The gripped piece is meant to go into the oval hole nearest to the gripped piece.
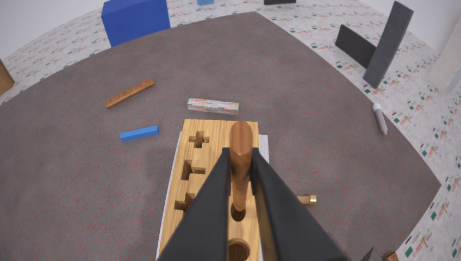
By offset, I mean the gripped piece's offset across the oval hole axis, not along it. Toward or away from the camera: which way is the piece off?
Away from the camera

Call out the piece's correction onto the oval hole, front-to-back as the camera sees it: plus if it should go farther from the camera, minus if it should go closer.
-5.8 mm

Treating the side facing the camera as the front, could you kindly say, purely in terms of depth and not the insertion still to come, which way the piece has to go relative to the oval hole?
Toward the front
